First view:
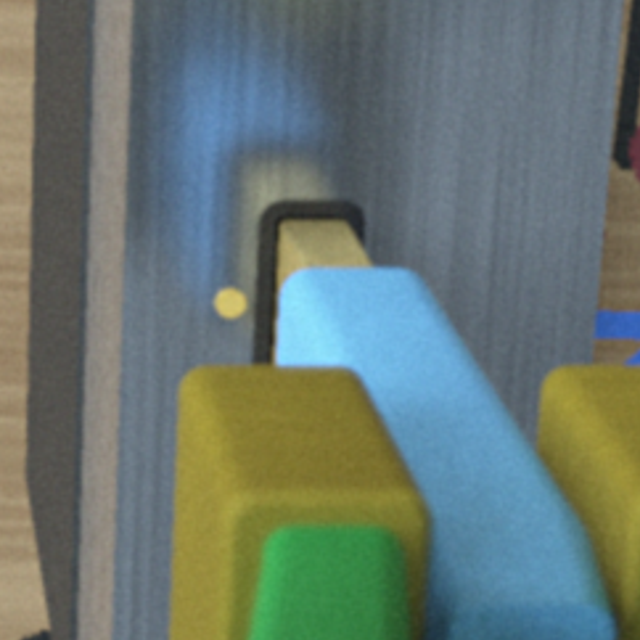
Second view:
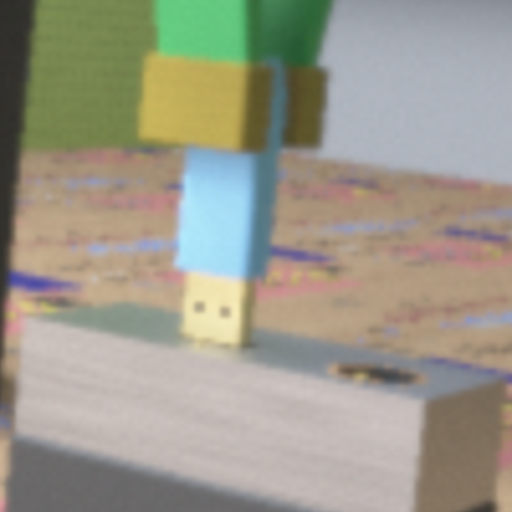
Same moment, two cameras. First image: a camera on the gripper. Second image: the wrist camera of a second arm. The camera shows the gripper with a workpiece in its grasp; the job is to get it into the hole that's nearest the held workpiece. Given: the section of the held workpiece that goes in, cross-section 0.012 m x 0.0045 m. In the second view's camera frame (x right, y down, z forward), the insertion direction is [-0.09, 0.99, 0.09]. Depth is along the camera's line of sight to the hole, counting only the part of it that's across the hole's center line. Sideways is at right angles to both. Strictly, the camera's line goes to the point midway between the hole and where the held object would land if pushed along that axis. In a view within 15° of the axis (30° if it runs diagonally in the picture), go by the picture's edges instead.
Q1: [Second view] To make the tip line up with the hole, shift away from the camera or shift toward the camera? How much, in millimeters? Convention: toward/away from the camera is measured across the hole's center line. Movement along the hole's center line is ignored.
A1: 0.1 mm toward
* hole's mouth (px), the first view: [307, 302]
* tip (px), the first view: [308, 302]
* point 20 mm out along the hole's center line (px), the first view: [374, 433]
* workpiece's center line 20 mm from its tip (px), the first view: [376, 434]
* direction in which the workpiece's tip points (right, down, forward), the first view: [0.00, -0.25, 0.97]
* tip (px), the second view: [216, 339]
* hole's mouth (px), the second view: [216, 340]
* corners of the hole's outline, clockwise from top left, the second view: [179, 336], [194, 333], [253, 345], [238, 348]
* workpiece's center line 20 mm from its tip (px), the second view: [226, 227]
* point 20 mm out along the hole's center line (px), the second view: [226, 228]
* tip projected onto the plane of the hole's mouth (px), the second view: [216, 340]
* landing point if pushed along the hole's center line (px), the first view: [308, 301]
